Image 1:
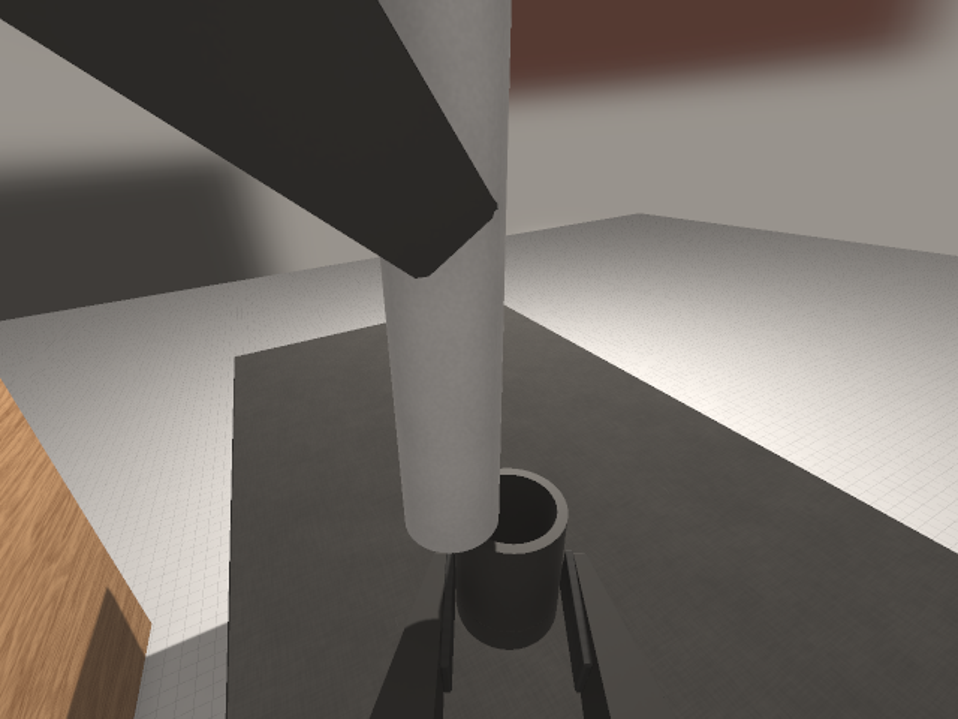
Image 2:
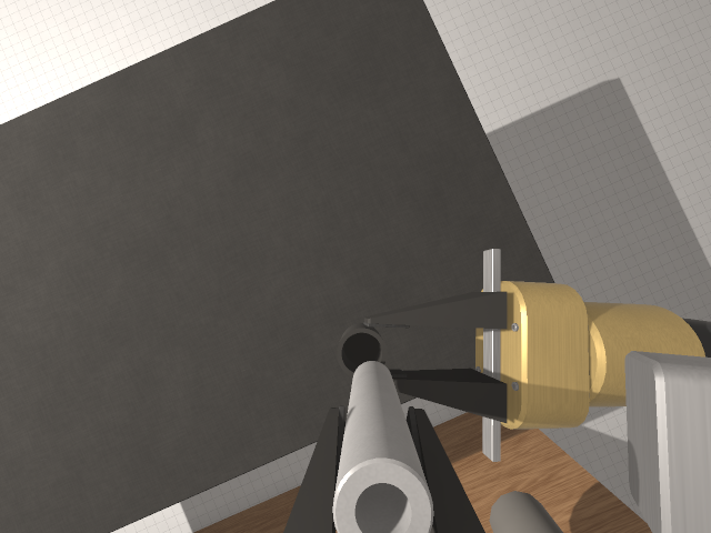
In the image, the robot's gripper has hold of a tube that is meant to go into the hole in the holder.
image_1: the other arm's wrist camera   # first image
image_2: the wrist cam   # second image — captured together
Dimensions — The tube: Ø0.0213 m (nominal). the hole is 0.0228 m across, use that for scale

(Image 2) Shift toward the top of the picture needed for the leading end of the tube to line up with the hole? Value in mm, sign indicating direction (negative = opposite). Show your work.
Tip at (372, 380), hole at (361, 353)
Gap along the axis ≈ 3.5 mm
Pushed straight in, it lands at (372, 379)
Its miss has a component of 25.9 px toward the bottom of the picture
Scale that way ≈ 1.85 px/mm
Offset = 25.9 / 1.85 = 14.0 mm
Answer: 14.0
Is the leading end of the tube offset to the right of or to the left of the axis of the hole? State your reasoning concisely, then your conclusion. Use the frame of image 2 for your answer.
Tip at (372, 380), hole at (361, 353)
Gap along the axis ≈ 3.5 mm
Pushed straight in, it lands at (372, 379)
Its miss has a component of 10.2 px right
Scale that way ≈ 1.81 px/mm
Offset = 10.2 / 1.81 = 5.6 mm
Answer: Right
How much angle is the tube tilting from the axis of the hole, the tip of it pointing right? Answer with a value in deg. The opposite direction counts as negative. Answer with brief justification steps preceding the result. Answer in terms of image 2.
Tip at (372, 380)
50 mm back along its center line: (375, 413)
If it were straight, that would be at (377, 413)
The difference has a component of 2.6 px left
At about 2.56 px/mm, that's 2.6 / 2.56 = 1.0 mm
Its rear end leans asin(1.0 / 50) = 1° that way, so its tip points right
Answer: 1
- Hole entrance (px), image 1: (510, 506)
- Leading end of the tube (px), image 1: (452, 514)
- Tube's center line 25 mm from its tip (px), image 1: (448, 422)
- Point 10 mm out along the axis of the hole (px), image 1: (511, 474)
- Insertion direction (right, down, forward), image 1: [0.00, 0.89, 0.45]
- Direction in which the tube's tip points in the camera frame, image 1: [0.00, 0.90, 0.43]
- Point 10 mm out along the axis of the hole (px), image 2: (362, 356)
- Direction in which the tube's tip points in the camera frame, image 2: [0.03, 0.09, 1.00]
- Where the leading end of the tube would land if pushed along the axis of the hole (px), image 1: (452, 525)
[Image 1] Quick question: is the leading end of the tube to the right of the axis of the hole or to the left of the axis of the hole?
Left
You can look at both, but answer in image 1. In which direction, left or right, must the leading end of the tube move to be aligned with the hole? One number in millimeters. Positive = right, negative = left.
13.7
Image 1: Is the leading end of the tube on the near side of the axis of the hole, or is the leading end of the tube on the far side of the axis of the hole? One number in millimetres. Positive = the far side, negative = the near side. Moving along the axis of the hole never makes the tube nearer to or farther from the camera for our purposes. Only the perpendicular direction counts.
-6.3
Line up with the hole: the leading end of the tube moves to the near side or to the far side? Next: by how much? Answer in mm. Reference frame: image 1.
6.3 mm to the far side
